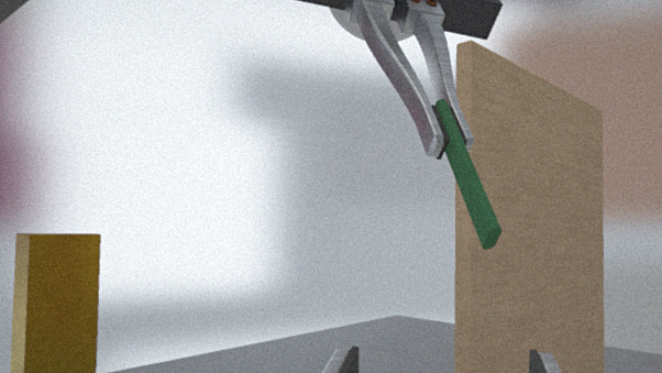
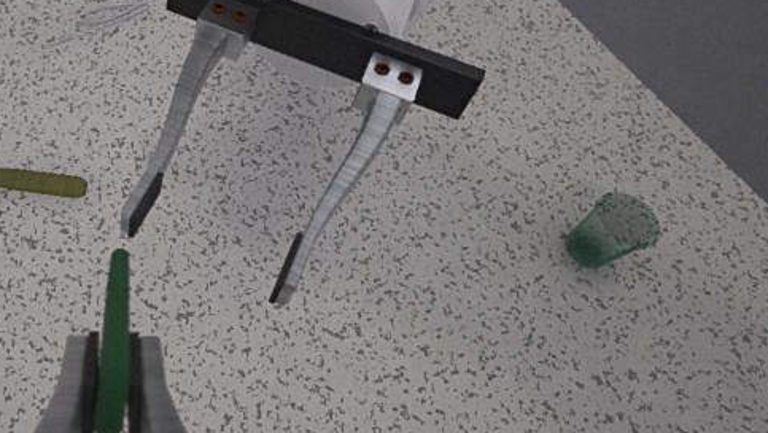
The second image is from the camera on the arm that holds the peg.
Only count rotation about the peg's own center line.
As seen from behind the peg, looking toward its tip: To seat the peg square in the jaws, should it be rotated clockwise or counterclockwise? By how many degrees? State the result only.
Counterclockwise, 7°
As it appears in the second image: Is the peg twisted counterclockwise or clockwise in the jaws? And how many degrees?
Clockwise, 7°
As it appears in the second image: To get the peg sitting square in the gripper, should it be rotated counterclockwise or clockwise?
Counterclockwise
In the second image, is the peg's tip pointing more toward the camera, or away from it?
Away
